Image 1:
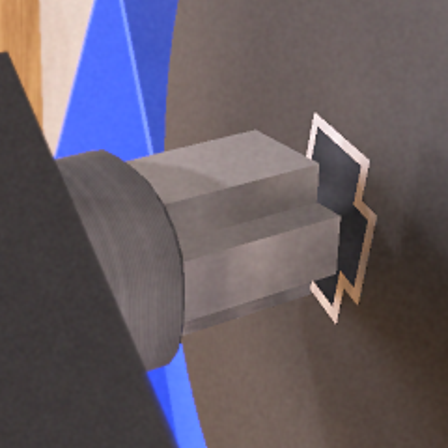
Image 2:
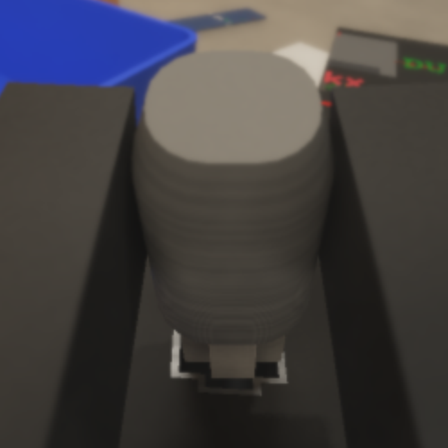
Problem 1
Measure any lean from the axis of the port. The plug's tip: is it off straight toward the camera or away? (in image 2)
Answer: Away, by 23°.
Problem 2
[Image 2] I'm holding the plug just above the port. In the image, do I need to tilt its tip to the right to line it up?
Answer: No
